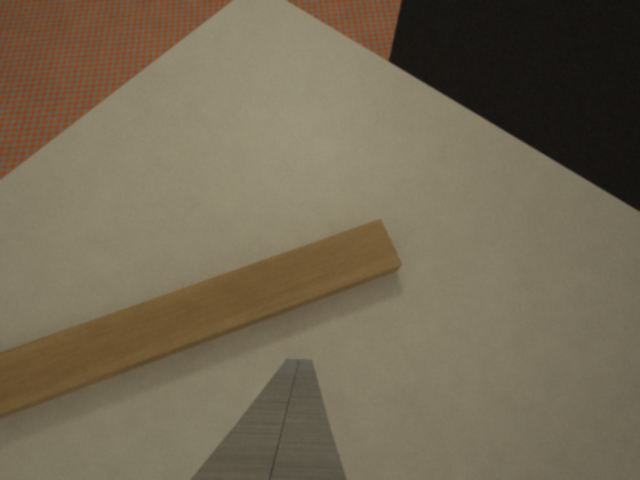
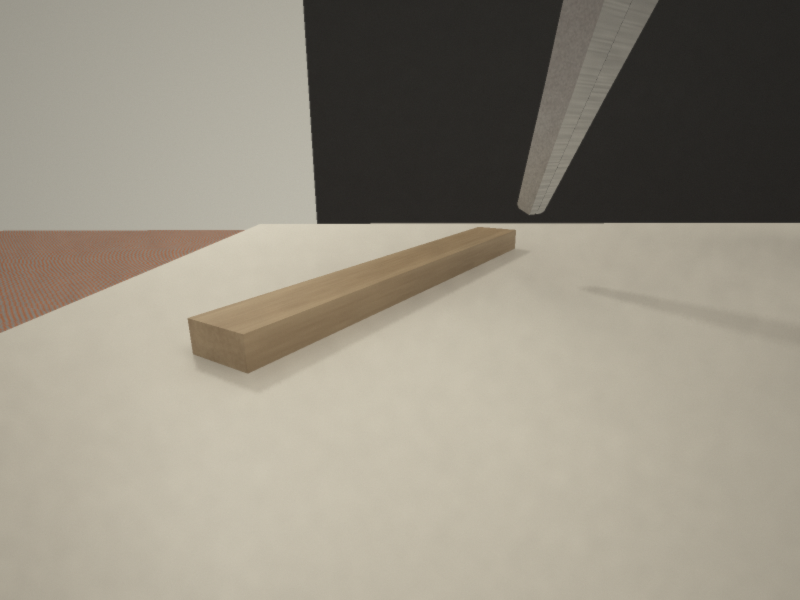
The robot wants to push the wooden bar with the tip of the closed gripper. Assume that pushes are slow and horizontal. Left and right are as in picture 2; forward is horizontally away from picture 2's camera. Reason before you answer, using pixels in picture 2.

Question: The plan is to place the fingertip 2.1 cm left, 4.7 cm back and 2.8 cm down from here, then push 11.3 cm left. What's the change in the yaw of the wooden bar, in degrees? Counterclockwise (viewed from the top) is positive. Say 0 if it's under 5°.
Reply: Center of mass: (408, 271)
Path: (506, 282) to (267, 285)
Looking along the push, its line passes 3.1 cm left of the center of mass.
Pushing on the left turns it clockwise.
Answer: -23
